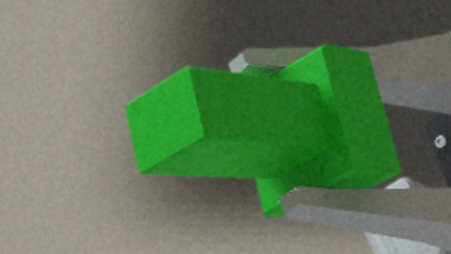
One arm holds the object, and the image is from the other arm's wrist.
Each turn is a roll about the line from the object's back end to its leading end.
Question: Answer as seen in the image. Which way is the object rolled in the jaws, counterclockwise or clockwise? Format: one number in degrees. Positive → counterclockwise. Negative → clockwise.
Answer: -8.7
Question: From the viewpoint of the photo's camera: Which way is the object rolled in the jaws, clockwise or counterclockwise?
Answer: clockwise
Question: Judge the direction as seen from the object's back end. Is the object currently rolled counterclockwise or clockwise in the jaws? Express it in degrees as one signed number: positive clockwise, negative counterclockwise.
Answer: -8.7
